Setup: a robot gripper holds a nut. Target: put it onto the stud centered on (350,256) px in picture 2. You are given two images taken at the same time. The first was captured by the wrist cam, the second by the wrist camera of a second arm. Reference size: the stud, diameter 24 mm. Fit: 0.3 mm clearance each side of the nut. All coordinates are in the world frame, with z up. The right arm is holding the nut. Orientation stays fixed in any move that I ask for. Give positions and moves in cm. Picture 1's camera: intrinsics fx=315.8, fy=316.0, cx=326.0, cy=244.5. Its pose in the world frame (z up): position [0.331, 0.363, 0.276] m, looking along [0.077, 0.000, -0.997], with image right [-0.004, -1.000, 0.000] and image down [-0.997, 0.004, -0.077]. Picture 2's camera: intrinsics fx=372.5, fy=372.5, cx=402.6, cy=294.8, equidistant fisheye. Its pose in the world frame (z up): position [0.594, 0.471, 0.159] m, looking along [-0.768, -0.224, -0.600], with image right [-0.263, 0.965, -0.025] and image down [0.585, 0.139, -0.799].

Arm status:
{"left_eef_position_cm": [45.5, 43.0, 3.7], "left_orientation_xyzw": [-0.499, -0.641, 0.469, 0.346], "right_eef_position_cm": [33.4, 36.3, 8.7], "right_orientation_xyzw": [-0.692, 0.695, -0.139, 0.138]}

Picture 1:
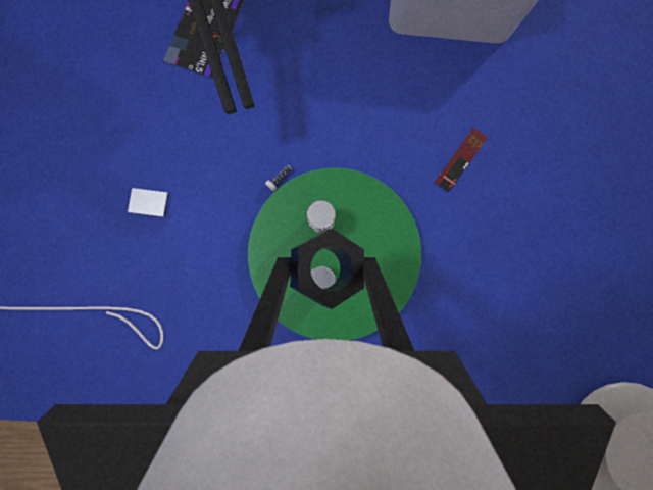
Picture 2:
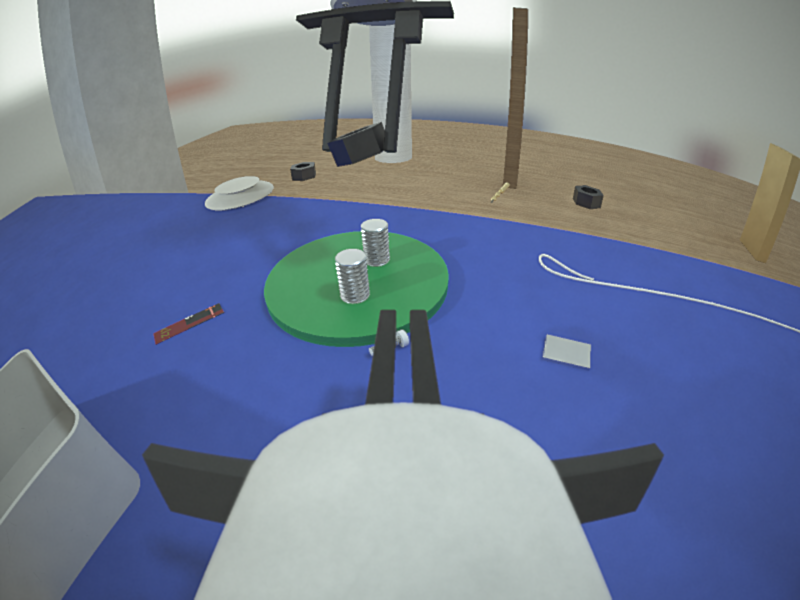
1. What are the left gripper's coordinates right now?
[45.5, 43.0, 3.7]
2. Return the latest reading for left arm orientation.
[-0.499, -0.641, 0.469, 0.346]
